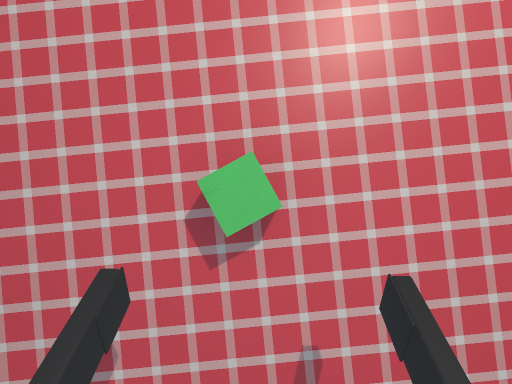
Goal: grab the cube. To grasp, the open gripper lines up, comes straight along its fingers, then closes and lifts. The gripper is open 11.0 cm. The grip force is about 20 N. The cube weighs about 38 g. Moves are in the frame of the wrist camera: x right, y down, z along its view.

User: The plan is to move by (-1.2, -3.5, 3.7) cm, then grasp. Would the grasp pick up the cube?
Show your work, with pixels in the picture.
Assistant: Open fingertips: (130, 201) and (334, 206)
Their height above the table: 3.8 cm
Way in: clear.
The fingers overlap it by 0.2 cm from their tips.
They meet a corner or a slope.
That's too steep for friction to hold.
Answer: No
